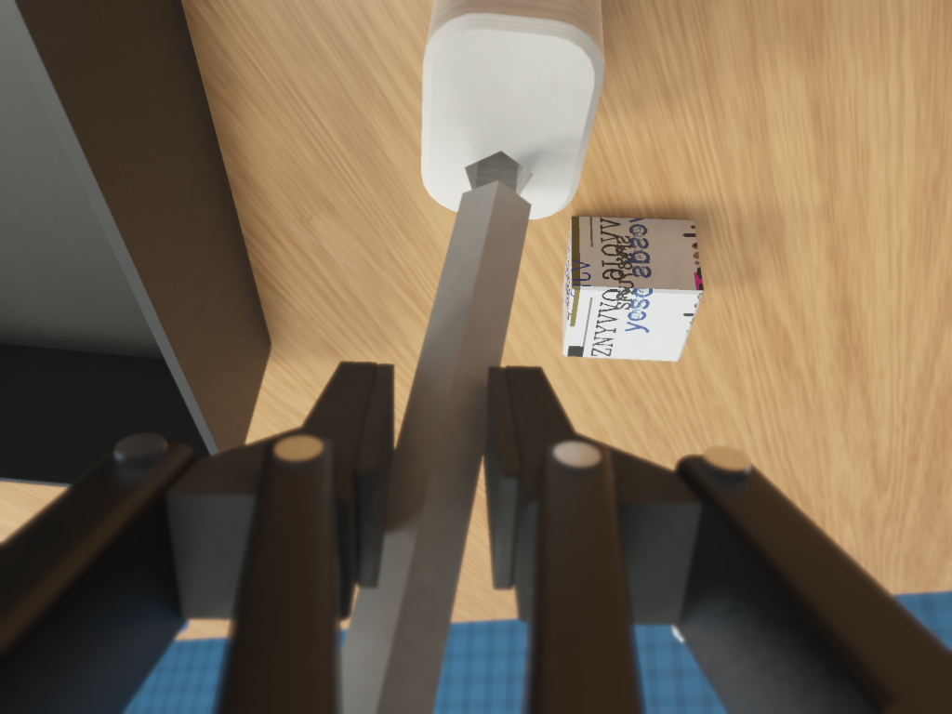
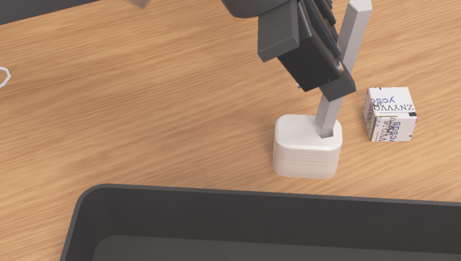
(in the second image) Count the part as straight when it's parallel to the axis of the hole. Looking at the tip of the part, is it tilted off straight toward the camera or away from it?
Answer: Away
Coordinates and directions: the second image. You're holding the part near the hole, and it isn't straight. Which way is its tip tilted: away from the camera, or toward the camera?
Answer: away
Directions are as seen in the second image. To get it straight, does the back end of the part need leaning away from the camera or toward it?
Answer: Away from the camera
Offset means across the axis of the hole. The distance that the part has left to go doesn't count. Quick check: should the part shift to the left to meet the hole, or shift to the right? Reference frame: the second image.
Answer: It should shift to the right.
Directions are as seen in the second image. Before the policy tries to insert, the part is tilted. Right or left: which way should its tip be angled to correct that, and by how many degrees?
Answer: Right, 5 degrees
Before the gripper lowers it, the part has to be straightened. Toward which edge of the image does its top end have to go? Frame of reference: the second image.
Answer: Left
